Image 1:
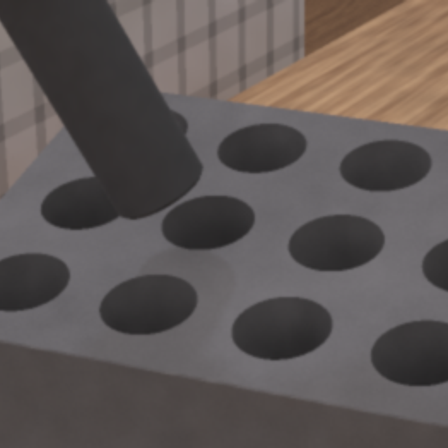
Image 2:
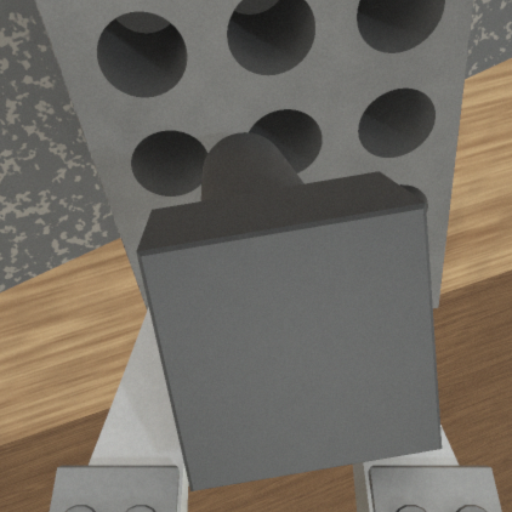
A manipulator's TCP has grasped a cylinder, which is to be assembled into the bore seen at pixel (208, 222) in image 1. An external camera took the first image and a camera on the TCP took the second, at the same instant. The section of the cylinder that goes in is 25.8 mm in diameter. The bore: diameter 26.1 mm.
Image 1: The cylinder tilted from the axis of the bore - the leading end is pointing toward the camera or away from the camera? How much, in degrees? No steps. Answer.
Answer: Toward, 13°
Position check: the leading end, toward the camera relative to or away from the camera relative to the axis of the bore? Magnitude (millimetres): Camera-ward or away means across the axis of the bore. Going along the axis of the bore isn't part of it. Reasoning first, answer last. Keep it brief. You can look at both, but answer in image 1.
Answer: Image 1: leading end at (162, 193), bore at (208, 222)
Image 2: leading end at (244, 174), bore at (283, 144)
Let g be the gap along the axis, d the offset away from image 1's camera, and s the offset to the right in image 1
s ≈ -10.8 mm
In image 1 it looks 9.2 mm out along the axis: 0.83 g + 0.56 d + 0.01 s = 9.2
In image 2 it looks -14.1 mm across the axis (right is positive): 0.93 d + 0.36 s = -14.1
Solving: g = 18.6 mm, d = -11.0 mm
Final answer: Toward, 11.0 mm
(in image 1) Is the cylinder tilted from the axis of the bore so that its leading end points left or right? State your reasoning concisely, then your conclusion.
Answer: Leading end at (162, 193)
50 mm back along its center line: (65, 30)
If it were straight, that would be at (133, 24)
The difference has a component of 69.9 px left
At about 4.0 px/mm, that's 69.9 / 4.0 = 17.5 mm
Its tail end leans asin(17.5 / 50) = 20° that way, so its leading end points right
Final answer: Right
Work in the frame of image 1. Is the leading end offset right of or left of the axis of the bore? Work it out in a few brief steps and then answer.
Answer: Leading end at (162, 193), bore at (208, 222)
Gap along the axis ≈ 18.6 mm
Pushed straight in, it lands at (172, 250)
Its miss has a component of 39.5 px left
Scale that way ≈ 3.66 px/mm
Offset = 39.5 / 3.66 = 10.8 mm
Final answer: Left
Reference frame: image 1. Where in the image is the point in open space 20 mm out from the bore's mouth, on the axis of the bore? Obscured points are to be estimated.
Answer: (198, 160)
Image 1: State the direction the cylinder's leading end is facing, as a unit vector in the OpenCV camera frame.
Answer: [0.47, 0.76, 0.46]
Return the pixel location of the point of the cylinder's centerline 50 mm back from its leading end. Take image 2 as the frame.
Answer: (256, 214)
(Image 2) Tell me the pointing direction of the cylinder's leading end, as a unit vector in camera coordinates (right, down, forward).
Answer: [-0.06, -0.31, 0.95]
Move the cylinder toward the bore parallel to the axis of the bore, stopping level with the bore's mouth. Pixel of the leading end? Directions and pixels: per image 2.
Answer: (238, 142)
